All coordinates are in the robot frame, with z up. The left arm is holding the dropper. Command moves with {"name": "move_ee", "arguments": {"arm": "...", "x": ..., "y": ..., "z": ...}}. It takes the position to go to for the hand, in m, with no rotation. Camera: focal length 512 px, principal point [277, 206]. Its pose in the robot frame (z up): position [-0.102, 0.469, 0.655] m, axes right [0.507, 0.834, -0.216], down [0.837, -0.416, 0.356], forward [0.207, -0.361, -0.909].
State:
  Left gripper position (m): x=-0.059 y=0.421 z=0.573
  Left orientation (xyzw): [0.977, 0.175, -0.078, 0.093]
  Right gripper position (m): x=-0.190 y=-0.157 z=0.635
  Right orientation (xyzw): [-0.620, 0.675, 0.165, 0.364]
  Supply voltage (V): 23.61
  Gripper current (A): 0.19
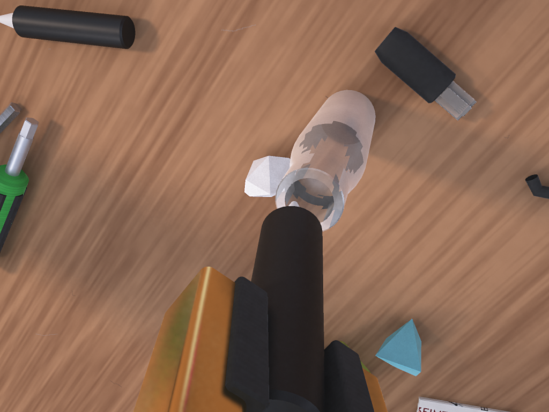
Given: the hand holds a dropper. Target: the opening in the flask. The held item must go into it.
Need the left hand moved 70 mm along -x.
{"name": "move_ee", "arguments": {"arm": "left", "x": -0.129, "y": 0.421, "z": 0.573}}

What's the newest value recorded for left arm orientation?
[0.977, 0.175, -0.078, 0.093]
